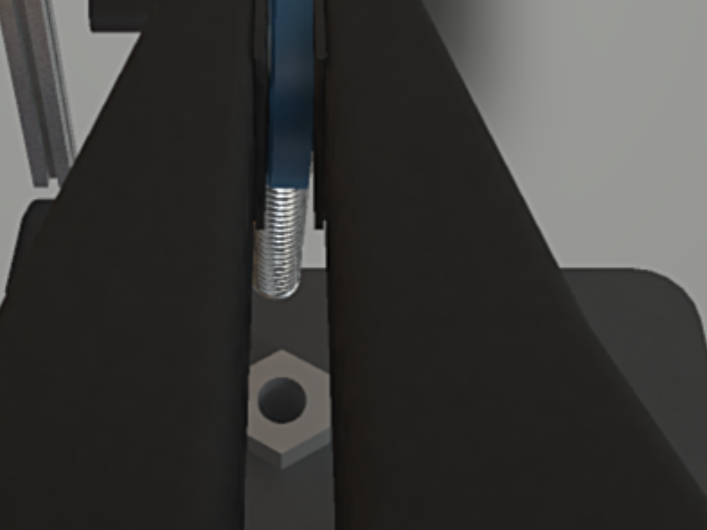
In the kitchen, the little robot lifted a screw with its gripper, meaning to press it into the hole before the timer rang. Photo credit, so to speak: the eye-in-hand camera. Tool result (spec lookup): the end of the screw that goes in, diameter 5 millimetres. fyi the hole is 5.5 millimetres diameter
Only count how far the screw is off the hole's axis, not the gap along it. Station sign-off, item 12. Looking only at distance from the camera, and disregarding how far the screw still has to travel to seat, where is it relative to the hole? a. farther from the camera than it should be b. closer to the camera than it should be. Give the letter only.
b

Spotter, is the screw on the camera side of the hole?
Yes

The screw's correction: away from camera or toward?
Away from the camera.

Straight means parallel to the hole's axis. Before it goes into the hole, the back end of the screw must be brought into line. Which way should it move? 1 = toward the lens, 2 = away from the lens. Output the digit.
2

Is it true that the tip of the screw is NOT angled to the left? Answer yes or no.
no

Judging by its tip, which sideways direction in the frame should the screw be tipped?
Right
